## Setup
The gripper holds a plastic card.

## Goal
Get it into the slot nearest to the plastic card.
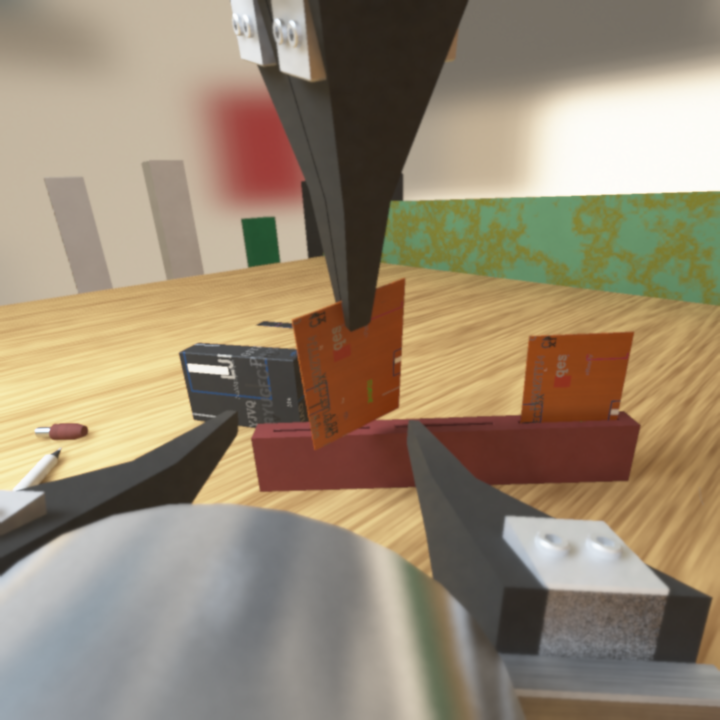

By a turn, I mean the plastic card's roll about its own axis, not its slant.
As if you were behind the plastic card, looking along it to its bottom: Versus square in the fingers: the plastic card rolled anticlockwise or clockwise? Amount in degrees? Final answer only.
0°
